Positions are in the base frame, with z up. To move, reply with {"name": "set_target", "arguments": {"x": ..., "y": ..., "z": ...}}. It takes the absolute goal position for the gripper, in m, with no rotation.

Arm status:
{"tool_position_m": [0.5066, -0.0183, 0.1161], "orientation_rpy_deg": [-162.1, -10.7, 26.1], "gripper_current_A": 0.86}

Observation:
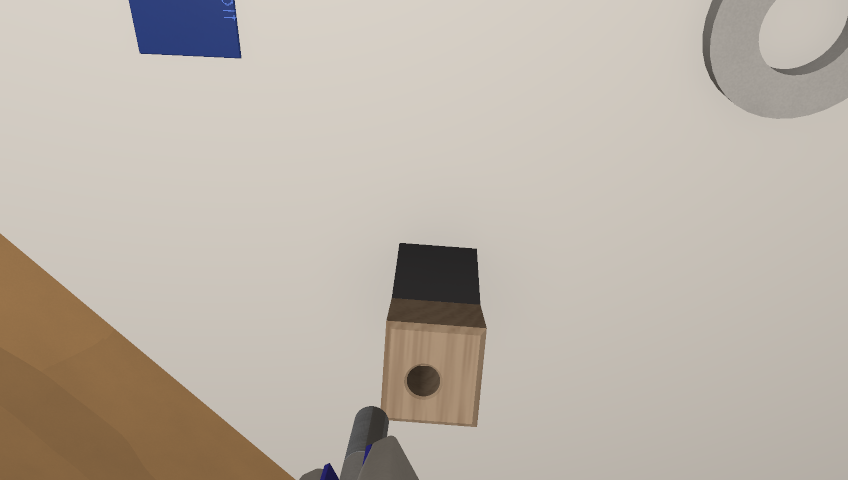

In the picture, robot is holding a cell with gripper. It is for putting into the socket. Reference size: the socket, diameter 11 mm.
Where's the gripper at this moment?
[0.5066, -0.0183, 0.1161]

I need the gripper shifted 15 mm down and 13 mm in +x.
{"name": "set_target", "arguments": {"x": 0.5196, "y": -0.0183, "z": 0.1011}}
